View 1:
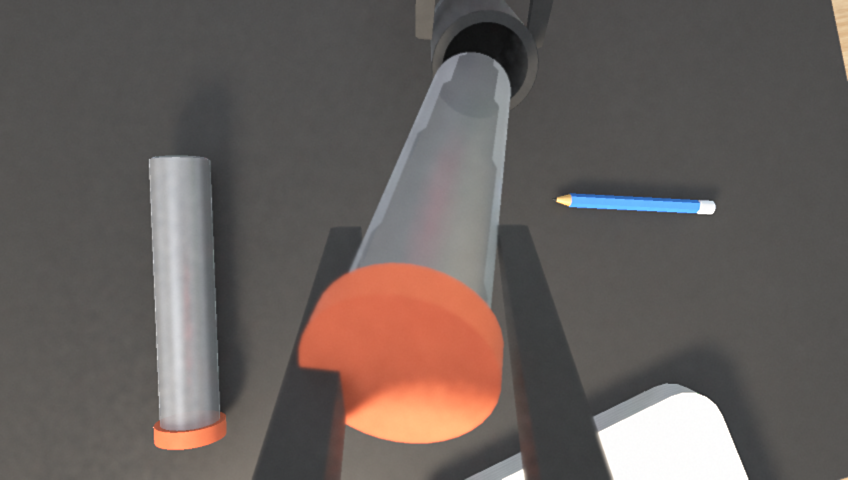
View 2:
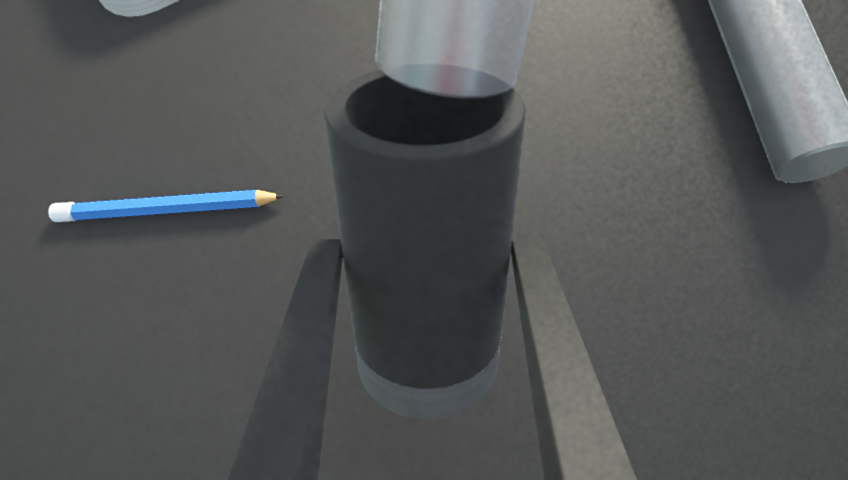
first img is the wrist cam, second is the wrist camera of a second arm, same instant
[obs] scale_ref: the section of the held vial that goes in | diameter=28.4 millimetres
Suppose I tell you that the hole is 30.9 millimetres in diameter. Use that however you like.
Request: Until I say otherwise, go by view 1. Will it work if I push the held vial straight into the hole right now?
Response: Not yet. Tilt the held vial's back end 9 degrees right, pivoting on its tip. Move the held vial 7 mm right and 6 mm to the near side. Then slide it straight in.
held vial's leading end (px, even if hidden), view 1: [471, 91]
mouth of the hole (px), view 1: [485, 66]
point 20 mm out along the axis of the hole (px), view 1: [490, 81]
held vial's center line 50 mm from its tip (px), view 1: [456, 148]
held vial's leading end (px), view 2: [445, 72]
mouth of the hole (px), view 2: [424, 104]
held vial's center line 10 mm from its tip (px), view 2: [453, 21]
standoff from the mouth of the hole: 3 mm
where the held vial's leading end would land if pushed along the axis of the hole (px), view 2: [445, 84]
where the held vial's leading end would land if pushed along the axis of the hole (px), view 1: [470, 89]
